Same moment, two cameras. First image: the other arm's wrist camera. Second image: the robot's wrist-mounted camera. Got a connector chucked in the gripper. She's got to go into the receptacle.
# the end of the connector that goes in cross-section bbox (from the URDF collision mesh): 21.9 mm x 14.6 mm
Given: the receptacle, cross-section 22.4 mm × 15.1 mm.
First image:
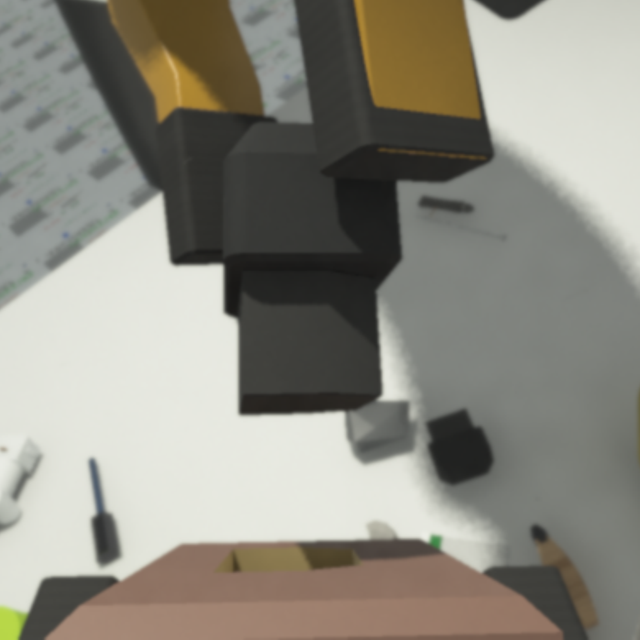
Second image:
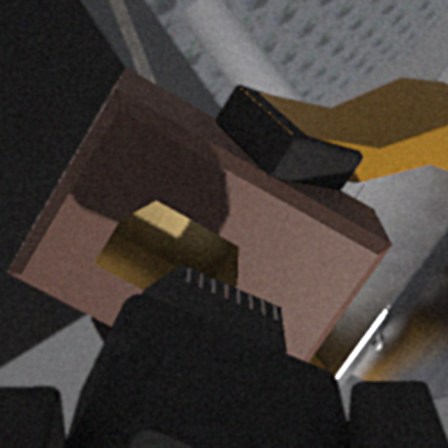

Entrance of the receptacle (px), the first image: (291, 557)
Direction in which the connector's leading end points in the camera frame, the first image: [0.03, 0.95, -0.31]
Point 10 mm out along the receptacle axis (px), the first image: (290, 465)
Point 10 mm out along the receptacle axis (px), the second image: (171, 293)
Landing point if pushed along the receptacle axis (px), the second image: (210, 267)
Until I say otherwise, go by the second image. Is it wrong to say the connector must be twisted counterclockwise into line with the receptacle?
Yes
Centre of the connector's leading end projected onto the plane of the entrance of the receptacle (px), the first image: (307, 563)
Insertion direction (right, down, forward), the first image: [0.02, 0.95, -0.30]
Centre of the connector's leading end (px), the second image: (210, 326)
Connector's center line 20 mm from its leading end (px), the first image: (300, 237)
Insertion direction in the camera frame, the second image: [0.01, -0.23, 0.97]
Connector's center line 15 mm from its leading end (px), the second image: (207, 400)
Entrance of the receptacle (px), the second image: (174, 260)
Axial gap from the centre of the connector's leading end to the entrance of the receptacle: 0.0163 m
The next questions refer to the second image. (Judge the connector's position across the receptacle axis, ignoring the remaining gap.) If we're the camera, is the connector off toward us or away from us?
away from us
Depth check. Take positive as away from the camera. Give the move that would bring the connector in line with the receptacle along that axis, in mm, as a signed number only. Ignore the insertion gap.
-1.0
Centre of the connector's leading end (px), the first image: (305, 406)
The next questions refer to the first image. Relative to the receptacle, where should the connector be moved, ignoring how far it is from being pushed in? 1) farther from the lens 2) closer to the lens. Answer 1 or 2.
1
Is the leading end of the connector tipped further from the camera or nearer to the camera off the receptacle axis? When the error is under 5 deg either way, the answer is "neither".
neither
